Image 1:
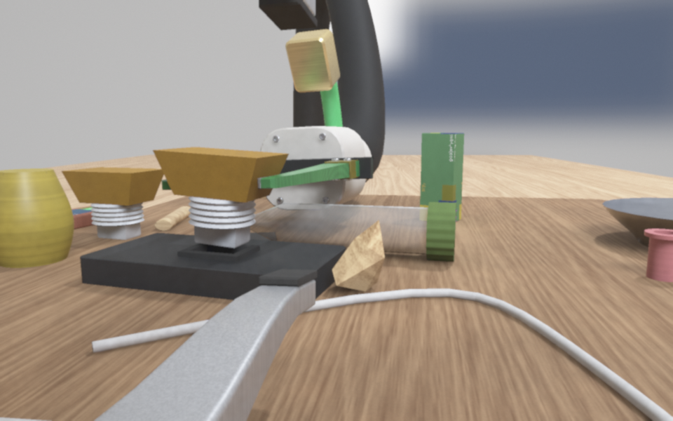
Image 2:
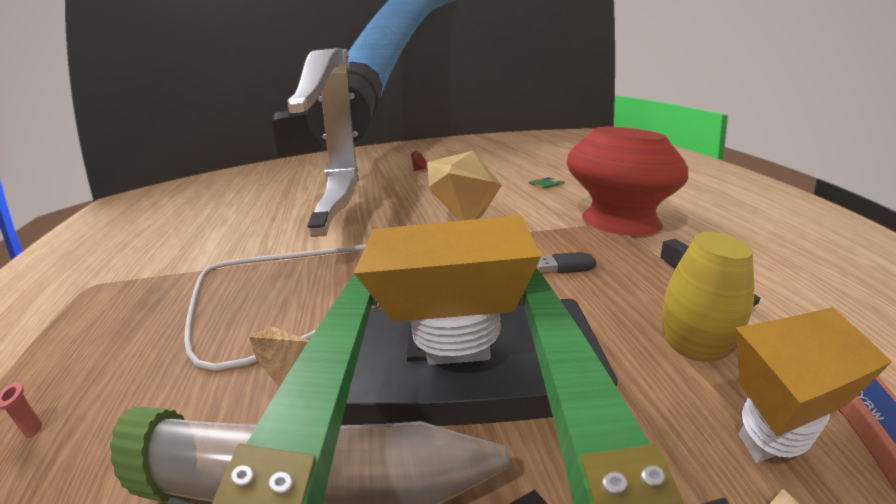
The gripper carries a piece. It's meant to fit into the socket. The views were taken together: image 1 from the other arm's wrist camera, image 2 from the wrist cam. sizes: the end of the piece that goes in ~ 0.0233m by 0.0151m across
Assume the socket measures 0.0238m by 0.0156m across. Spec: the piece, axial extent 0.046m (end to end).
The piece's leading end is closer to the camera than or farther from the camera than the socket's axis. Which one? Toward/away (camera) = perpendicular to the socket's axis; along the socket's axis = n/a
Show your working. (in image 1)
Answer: Image 1: tip at [222, 242], socket at [219, 248]
Image 2: tip at [458, 350], socket at [447, 336]
Let g be the gap along the axis, d the offset away from image 1's camera, and s the offset to the right in image 1
s ≈ 1.5 mm
In image 1 it looks 3.2 mm out along the axis: 0.97 g + 0.22 d = 3.2
In image 2 it looks -5.6 mm out along the axis: 0.8 g - 0.53 d - 0.3 s = -5.6
Solving: g = 0.8 mm, d = 10.9 mm
Answer: Farther
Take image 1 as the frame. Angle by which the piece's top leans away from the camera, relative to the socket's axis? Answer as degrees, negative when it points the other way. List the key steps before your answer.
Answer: If it were straight, the piece would be seen about 78° from end-on
It's seen about 76° from end-on
Its top leans 78 - 76 = 2° closer to the camera, so its tip points farther from the camera
Answer: -2
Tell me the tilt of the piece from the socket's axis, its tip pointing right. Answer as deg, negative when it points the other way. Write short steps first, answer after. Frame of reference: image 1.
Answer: Tip at [222, 242]
30 mm back along its center line: [222, 184]
If it were straight, that would be at [220, 183]
The difference has a component of 2.4 px right
At about 2.04 px/mm, that's 2.4 / 2.04 = 1.2 mm
Its top leans asin(1.2 / 30) = 2° that way, so its tip points left
Answer: -2
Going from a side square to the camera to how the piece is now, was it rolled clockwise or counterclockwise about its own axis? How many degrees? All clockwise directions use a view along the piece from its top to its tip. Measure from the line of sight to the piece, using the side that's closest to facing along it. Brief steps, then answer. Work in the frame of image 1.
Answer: Across its tip, its midline runs from [203, 239] to [241, 244]
Square to the camera, that would run from [200, 242] to [244, 241]
So it's rolled about 31° clockwise
Answer: Clockwise, 31 degrees
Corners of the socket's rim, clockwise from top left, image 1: [189, 250], [206, 243], [248, 246], [233, 253]
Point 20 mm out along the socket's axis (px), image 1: [218, 208]
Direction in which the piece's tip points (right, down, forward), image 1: [-0.05, 0.98, 0.18]
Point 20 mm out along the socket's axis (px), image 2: [444, 295]
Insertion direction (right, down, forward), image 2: [0.05, 0.90, 0.43]
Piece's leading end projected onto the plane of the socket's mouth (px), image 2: [458, 351]
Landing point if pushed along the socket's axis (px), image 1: [222, 243]
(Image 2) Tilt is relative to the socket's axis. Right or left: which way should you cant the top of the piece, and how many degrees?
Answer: Right, 3 degrees
